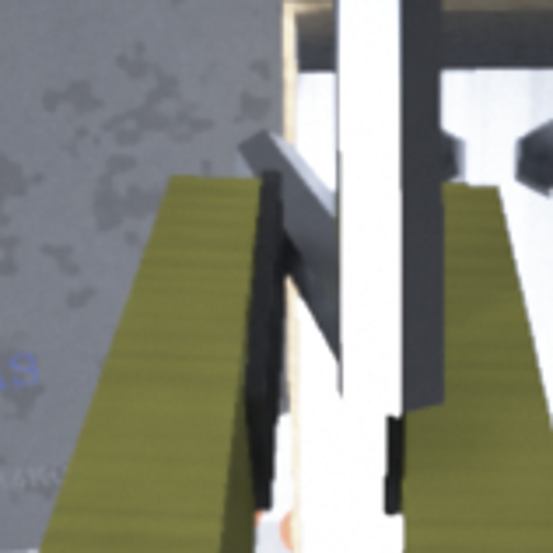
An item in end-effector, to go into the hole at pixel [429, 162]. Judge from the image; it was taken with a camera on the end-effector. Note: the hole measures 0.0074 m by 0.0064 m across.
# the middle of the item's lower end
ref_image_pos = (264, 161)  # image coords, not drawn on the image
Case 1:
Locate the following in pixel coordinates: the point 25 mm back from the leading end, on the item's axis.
(293, 203)

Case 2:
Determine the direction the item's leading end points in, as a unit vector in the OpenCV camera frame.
[-0.16, -0.01, 0.99]

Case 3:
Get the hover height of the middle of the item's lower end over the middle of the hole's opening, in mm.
7.6

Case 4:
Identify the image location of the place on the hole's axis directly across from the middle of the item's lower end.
(435, 191)

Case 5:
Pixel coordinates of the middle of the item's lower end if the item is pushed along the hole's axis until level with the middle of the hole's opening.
(264, 133)

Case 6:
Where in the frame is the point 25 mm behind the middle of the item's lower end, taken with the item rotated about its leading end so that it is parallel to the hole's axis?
(264, 272)

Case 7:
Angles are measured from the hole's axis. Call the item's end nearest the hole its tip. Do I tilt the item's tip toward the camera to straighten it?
Yes.

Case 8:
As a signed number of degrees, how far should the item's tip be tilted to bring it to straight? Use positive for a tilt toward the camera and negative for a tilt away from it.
+13°

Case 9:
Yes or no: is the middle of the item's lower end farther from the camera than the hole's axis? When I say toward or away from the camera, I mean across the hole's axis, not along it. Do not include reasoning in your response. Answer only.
no

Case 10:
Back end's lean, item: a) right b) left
a

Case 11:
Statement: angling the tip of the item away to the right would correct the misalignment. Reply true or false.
true

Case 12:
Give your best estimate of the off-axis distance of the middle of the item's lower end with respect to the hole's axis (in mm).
16.8
